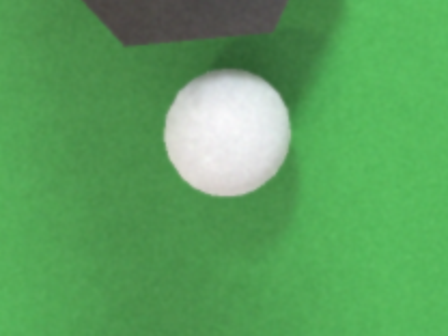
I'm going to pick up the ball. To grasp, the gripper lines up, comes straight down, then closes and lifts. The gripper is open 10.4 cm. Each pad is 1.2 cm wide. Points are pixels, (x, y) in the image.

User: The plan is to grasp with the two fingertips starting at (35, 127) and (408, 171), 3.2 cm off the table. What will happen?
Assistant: It slips out of the fingers as they lift.
